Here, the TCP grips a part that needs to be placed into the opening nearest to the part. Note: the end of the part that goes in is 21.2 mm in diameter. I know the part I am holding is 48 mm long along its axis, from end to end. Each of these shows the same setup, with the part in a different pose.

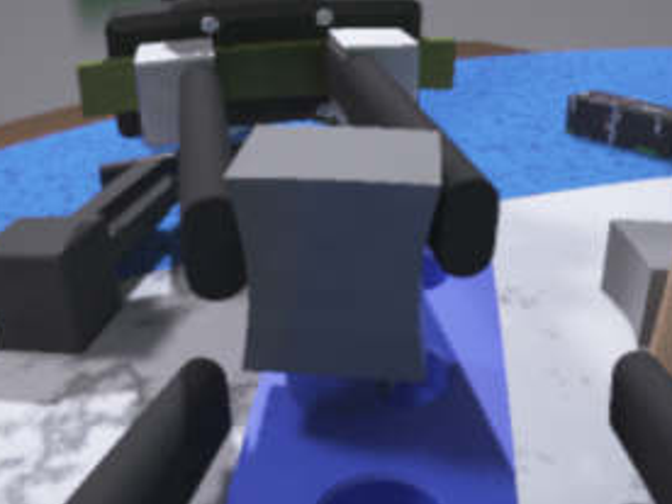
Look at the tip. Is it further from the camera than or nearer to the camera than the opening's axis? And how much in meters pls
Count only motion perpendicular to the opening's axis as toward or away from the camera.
Nearer, 0.0053 m
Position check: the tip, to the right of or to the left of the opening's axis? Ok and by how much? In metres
Left, 0.0110 m
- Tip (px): (339, 384)
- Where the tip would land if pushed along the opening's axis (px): (339, 387)
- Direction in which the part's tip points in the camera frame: [0.00, 0.74, 0.68]

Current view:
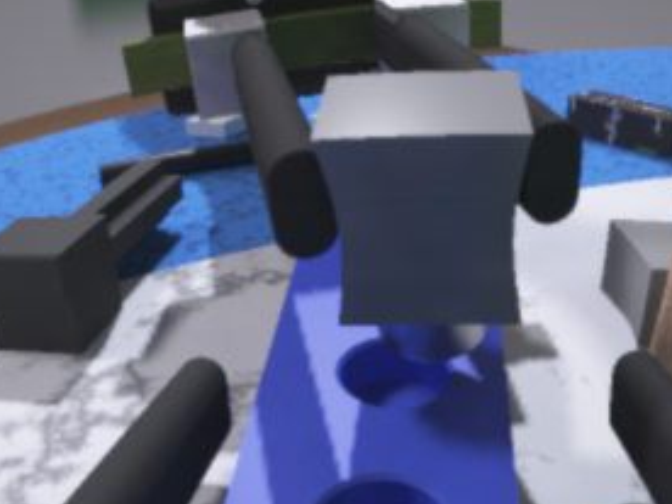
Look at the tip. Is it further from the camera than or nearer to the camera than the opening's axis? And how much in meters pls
Further, 0.0019 m
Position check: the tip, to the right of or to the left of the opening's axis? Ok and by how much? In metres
Right, 0.0071 m
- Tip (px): (431, 327)
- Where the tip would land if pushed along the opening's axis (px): (430, 365)
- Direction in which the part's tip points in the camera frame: [0.11, 0.64, 0.76]

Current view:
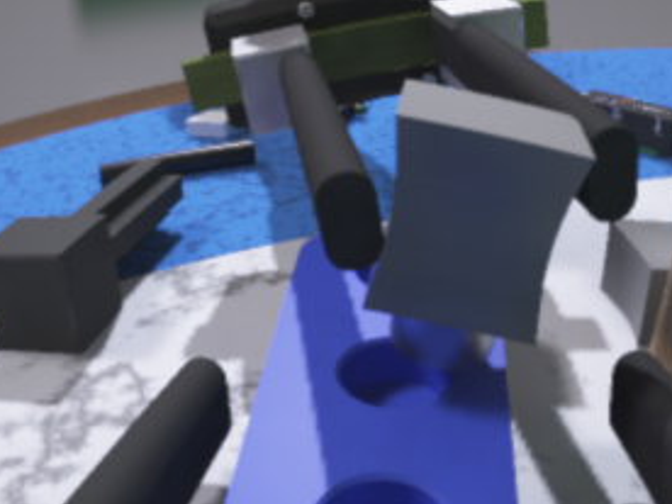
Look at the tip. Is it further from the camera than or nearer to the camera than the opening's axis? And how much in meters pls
Further, 0.0036 m
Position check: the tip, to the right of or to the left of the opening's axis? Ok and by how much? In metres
Right, 0.0088 m
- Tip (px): (439, 341)
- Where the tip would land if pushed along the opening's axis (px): (438, 360)
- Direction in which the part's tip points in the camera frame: [-0.13, 0.74, 0.66]

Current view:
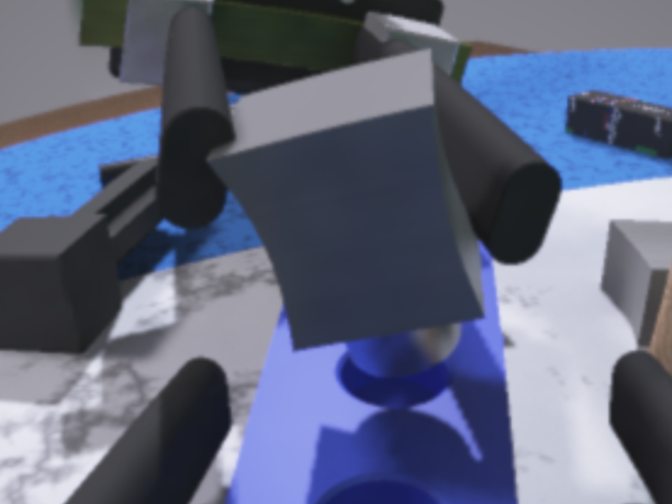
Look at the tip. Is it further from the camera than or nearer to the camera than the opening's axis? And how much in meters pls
Nearer, 0.0082 m
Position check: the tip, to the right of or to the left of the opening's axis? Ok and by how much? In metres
Right, 0.0020 m
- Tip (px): (405, 339)
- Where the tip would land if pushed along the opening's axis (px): (404, 396)
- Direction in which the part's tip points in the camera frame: [0.30, 0.67, 0.68]

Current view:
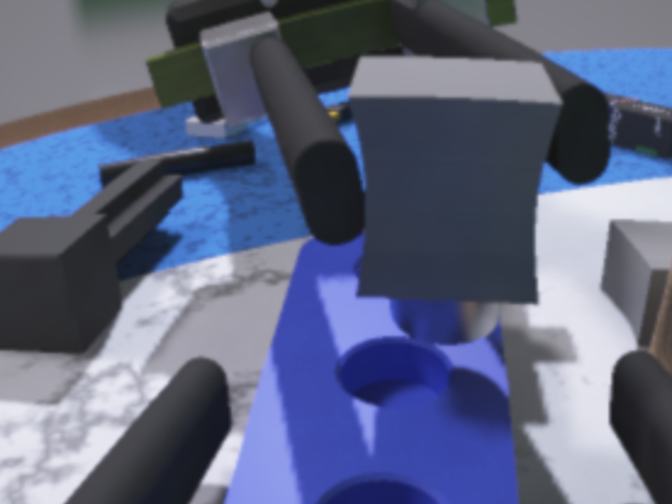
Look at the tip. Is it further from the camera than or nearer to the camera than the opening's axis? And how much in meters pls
Further, 0.0032 m
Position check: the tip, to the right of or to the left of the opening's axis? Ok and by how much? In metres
Right, 0.0095 m
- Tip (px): (444, 315)
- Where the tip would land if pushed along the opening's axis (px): (442, 362)
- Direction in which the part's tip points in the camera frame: [0.04, 0.73, 0.68]

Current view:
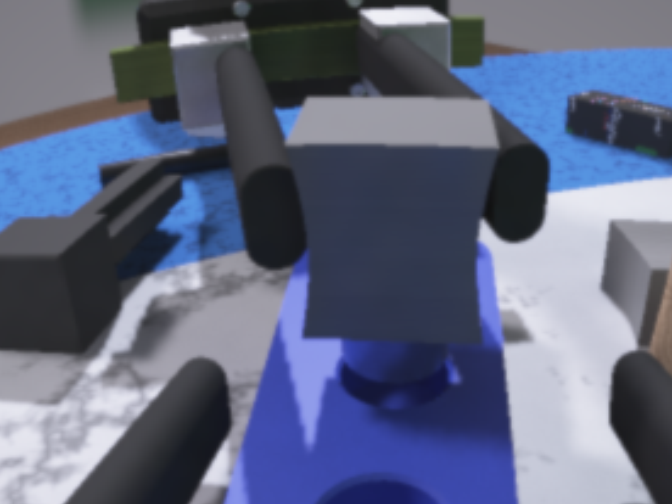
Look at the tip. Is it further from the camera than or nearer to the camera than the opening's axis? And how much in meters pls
0.0000 m
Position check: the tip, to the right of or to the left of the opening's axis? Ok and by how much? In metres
0.0000 m
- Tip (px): (394, 351)
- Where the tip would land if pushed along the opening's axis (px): (394, 369)
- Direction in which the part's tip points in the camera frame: [0.04, 0.73, 0.68]

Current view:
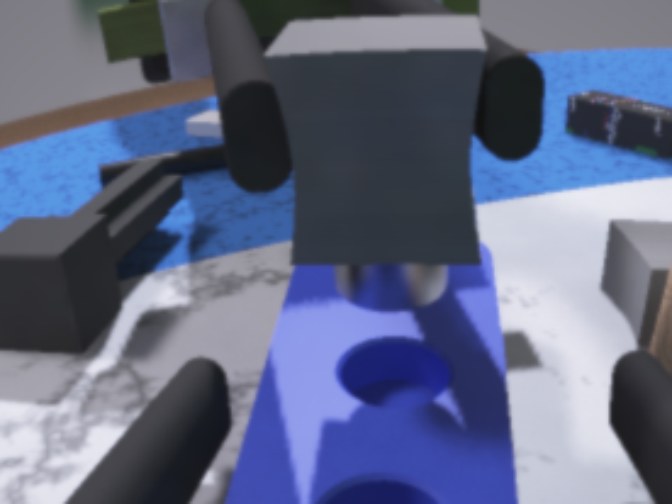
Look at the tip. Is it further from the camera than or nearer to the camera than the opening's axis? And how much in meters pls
Further, 0.0018 m
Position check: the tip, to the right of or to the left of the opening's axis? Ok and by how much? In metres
Left, 0.0007 m
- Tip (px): (391, 283)
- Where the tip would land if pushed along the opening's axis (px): (391, 364)
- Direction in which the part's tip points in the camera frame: [0.08, 0.72, 0.69]

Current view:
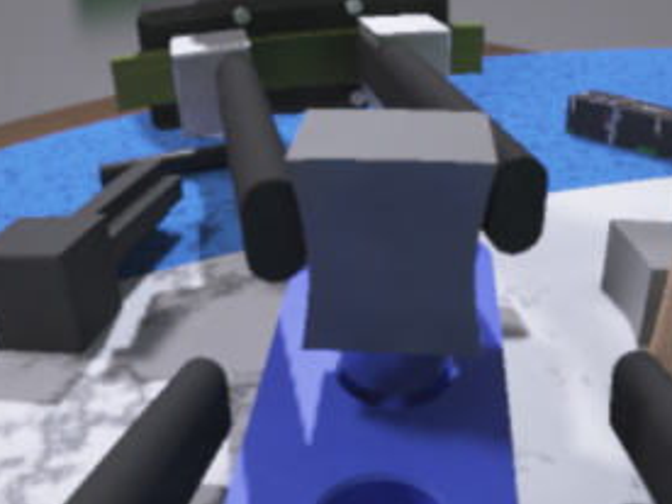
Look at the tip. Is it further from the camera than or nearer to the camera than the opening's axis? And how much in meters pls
Nearer, 0.0002 m
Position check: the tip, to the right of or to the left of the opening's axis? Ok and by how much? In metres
Left, 0.0002 m
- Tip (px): (393, 361)
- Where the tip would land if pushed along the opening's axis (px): (393, 370)
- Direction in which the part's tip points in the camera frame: [0.04, 0.73, 0.68]
